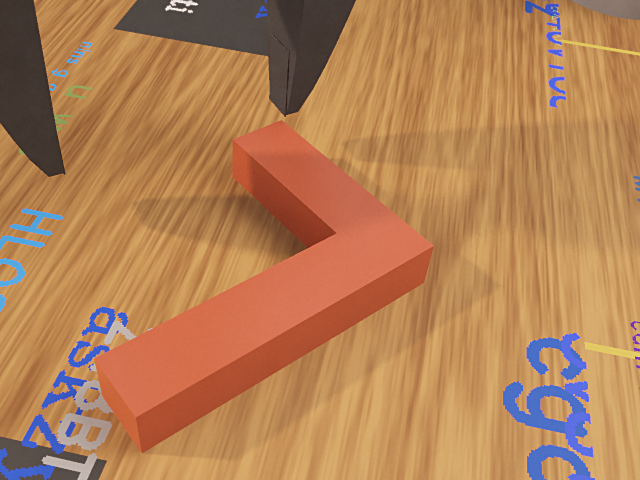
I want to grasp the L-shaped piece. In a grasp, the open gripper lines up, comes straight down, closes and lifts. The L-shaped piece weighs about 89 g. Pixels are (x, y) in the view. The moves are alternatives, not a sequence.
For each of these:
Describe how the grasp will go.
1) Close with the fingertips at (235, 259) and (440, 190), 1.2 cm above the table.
It's held firmly, and lifts cleanly.
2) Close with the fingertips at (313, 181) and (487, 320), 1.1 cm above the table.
A finger hits the L-shaped piece on the way in.
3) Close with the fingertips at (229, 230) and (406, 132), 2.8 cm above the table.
The fingers miss it, and close on air.
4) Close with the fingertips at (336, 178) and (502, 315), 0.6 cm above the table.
A finger hits the L-shaped piece on the way in.
